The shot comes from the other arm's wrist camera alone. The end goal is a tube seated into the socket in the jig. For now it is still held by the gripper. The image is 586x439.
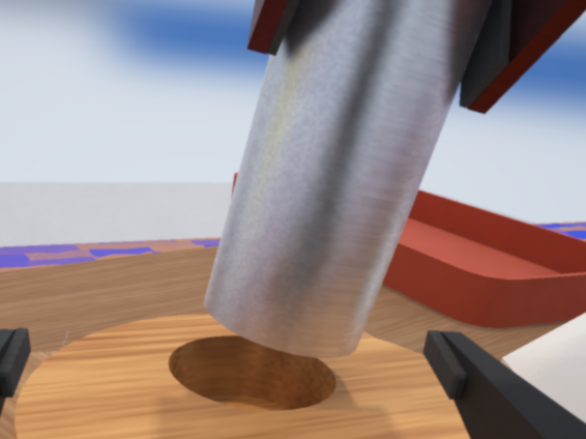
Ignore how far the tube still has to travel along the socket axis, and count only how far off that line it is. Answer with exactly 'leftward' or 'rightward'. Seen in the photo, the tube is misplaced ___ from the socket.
rightward
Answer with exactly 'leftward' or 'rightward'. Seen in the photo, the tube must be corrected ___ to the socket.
leftward
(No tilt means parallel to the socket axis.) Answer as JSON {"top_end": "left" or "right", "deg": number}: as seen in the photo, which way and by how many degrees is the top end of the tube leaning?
{"top_end": "right", "deg": 8.5}
